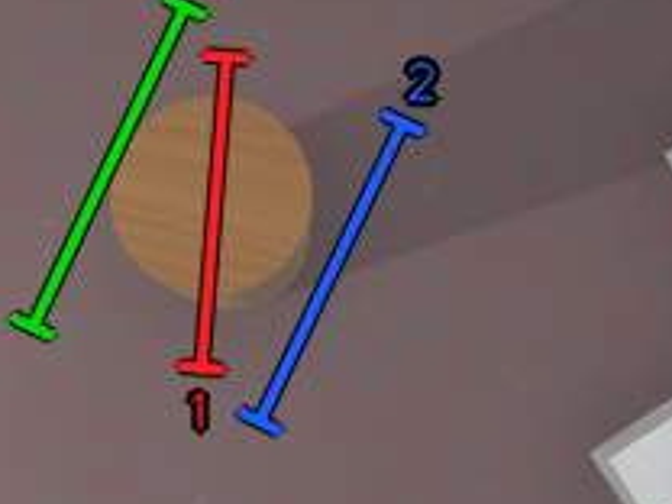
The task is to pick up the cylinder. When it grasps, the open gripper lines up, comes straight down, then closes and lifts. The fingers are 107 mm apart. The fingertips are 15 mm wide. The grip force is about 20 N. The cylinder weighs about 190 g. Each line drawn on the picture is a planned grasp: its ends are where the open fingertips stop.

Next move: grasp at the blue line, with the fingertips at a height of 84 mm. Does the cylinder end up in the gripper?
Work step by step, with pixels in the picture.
Open fingertips: [259, 421] and [403, 123]
Way in: clear.
Between the pads: nothing. They close 5 mm to the side of it.
Answer: No
